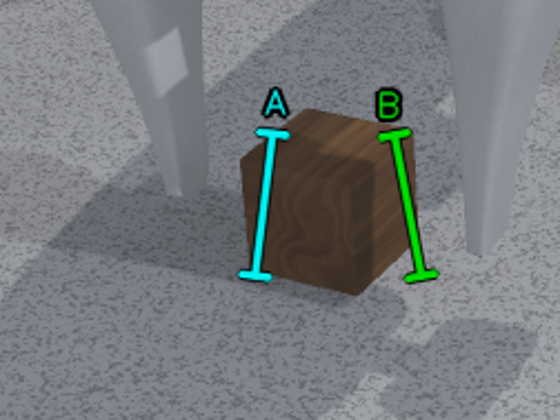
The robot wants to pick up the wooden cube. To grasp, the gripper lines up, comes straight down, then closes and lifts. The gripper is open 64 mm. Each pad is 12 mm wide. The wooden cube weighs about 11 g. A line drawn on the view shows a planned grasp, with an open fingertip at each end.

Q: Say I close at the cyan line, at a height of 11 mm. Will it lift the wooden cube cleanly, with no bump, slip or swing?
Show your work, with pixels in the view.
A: Open fingertips: (255, 275) and (272, 133)
Way in: clear.
The fingers overlap it by 16 mm from their tips.
They meet a corner or a slope.
That's too steep for friction to hold.
Answer: No.
